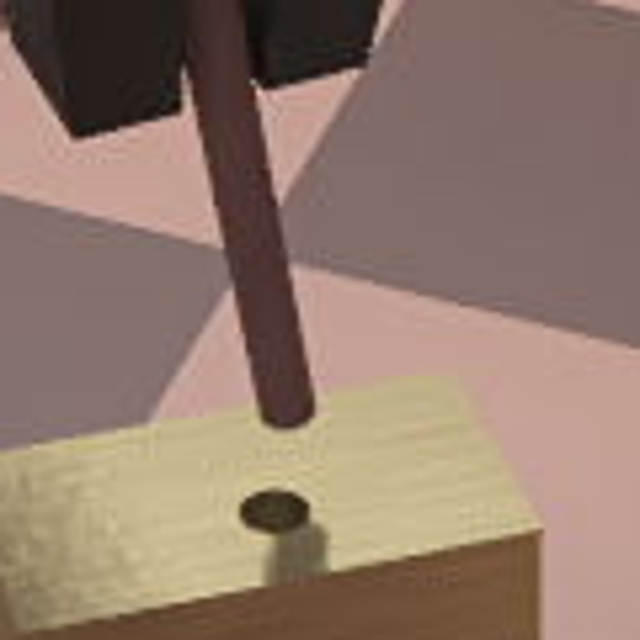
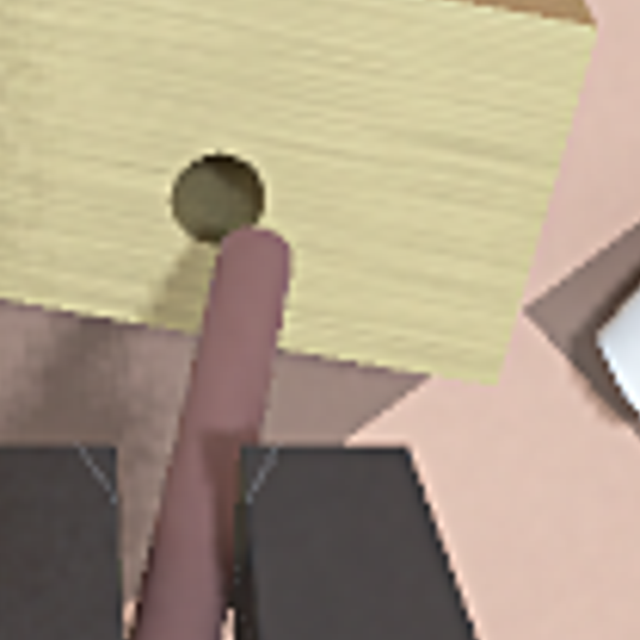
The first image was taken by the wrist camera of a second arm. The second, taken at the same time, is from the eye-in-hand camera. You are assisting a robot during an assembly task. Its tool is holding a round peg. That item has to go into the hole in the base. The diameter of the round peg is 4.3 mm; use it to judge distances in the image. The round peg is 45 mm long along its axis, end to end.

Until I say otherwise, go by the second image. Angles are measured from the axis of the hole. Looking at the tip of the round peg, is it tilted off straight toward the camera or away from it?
Toward

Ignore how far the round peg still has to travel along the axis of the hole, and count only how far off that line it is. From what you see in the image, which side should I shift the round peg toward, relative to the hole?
The left

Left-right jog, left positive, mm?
2 mm

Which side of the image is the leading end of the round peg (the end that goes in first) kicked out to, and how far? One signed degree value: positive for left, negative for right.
-10°

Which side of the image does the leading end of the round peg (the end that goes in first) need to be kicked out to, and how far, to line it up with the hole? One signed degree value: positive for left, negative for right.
10°

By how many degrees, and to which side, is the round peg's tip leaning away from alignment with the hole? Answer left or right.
10 degrees, right
